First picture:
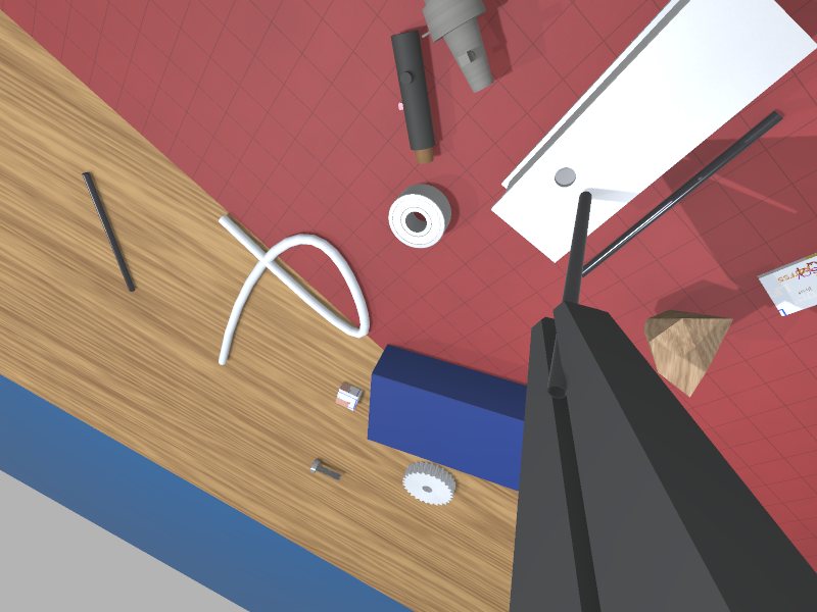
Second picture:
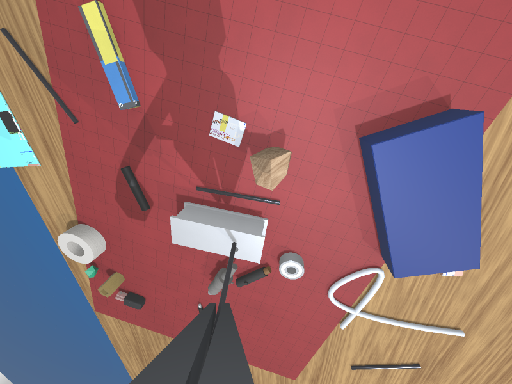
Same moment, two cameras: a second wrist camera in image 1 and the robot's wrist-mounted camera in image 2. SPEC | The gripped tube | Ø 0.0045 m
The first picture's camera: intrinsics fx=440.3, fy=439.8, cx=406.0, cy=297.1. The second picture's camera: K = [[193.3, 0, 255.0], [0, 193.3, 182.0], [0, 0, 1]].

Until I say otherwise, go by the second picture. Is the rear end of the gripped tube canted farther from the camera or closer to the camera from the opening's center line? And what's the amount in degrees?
Closer, 3°

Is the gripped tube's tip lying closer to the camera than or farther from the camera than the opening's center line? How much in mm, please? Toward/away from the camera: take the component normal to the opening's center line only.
Closer, 10.0 mm

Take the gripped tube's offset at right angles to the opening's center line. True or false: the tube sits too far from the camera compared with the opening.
False

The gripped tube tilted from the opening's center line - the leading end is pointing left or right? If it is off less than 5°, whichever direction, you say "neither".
Left

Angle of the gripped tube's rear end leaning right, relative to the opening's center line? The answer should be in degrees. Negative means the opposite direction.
6
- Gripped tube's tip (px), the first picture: [585, 196]
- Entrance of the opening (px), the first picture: [565, 177]
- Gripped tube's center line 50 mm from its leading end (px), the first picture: [574, 275]
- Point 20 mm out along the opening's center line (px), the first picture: [563, 197]
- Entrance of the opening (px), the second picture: [234, 249]
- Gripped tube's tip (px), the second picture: [234, 243]
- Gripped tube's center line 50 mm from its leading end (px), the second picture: [225, 287]
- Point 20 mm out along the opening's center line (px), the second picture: [229, 263]
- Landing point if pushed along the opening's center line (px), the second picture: [235, 241]
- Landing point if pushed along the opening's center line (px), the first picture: [585, 193]

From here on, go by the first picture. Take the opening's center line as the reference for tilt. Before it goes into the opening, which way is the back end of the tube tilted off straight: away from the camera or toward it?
The back end is tilted 6° away from the camera.
